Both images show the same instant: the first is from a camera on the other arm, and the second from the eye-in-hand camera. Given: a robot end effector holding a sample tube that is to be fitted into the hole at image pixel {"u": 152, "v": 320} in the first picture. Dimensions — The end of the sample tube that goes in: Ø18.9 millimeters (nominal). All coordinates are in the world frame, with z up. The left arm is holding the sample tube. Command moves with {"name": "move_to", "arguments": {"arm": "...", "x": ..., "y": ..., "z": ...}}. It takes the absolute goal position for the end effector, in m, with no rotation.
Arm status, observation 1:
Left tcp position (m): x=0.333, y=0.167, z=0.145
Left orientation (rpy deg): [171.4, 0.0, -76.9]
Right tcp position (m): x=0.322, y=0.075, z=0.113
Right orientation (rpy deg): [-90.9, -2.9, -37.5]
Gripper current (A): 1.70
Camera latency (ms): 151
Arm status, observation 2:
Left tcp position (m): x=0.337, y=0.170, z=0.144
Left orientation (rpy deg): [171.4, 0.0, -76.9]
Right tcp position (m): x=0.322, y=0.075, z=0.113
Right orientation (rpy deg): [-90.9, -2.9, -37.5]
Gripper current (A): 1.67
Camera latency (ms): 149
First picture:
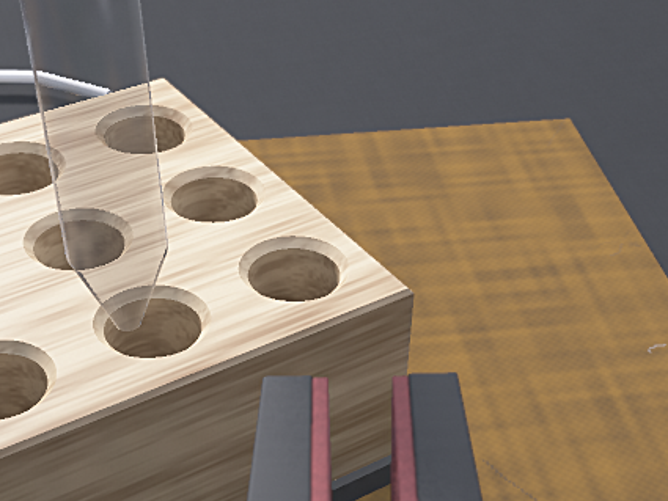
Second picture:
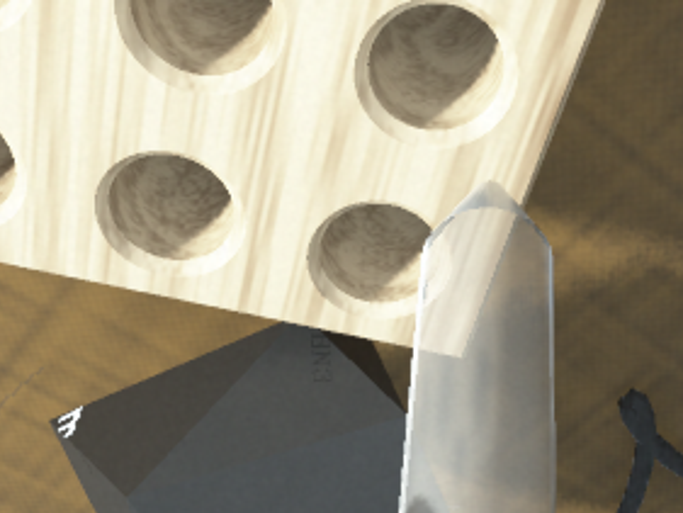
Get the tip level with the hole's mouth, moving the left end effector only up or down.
{"name": "move_to", "arguments": {"arm": "left", "x": 0.337, "y": 0.170, "z": 0.133}}

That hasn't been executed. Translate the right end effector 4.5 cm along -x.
{"name": "move_to", "arguments": {"arm": "right", "x": 0.277, "y": 0.075, "z": 0.113}}
